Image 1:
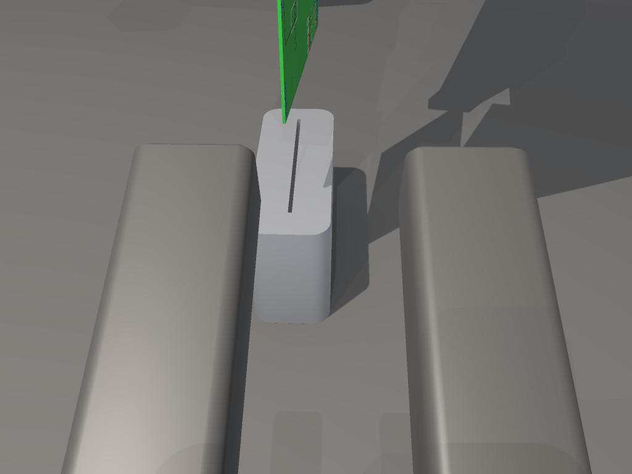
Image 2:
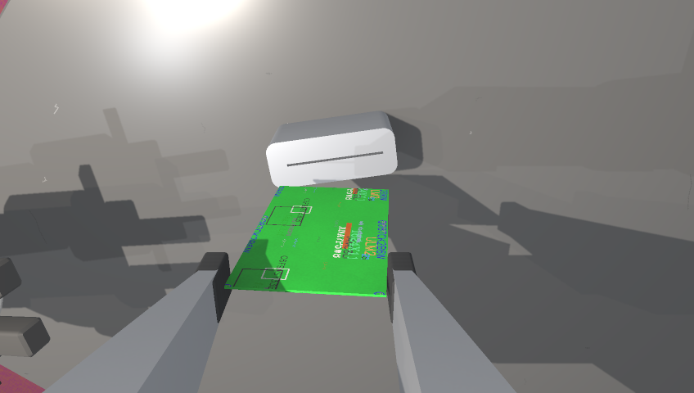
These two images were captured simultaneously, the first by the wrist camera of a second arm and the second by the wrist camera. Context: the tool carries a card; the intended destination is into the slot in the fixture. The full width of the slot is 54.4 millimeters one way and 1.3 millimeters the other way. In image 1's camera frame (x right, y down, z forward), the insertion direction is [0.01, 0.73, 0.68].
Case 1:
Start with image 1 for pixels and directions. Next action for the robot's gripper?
Tilt the card's rear end 5 degrees farther from the camera, pivoting on its tip. Twist it 8 degrees counterclockwise, as seen from its rear end. Shift the card 3.3 mm left. Then guide it straight in.
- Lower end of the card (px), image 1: (301, 70)
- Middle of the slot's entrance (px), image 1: (294, 161)
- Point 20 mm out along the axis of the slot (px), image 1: (293, 113)
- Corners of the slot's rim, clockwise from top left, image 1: (297, 120), (300, 120), (292, 210), (287, 210)
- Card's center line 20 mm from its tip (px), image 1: (301, 12)
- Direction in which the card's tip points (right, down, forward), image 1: [0.00, 0.66, 0.75]
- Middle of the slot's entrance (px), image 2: (334, 159)
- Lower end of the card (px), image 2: (333, 188)
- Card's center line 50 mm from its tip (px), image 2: (319, 238)
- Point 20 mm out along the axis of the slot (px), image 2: (333, 171)
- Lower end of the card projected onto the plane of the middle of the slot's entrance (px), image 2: (335, 164)
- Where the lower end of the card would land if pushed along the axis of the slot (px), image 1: (304, 162)
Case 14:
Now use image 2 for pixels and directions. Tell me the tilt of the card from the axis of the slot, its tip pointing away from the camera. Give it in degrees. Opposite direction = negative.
-2
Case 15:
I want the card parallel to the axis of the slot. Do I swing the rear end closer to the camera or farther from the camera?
Closer
